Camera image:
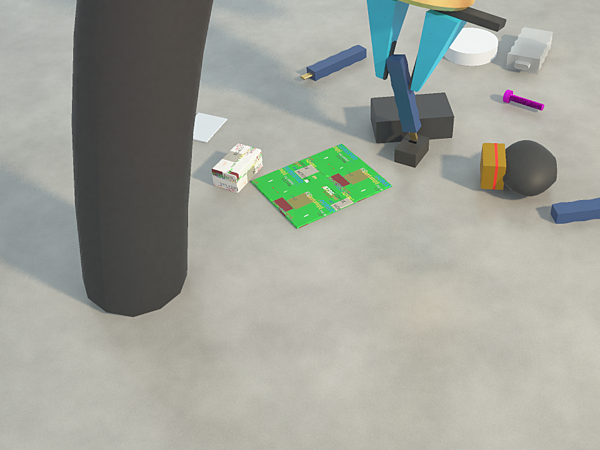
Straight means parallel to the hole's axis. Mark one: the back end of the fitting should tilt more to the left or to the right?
right

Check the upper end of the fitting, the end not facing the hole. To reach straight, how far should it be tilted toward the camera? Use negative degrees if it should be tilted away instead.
2°

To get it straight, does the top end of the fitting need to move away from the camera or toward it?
Toward

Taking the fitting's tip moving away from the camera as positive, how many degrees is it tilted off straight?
-2°

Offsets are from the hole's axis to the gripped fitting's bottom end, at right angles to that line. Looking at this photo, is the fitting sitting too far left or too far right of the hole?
It's sitting too far right.

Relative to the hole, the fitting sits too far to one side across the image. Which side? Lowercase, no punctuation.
right

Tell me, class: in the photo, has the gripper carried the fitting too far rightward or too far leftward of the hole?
It has carried it too far rightward.
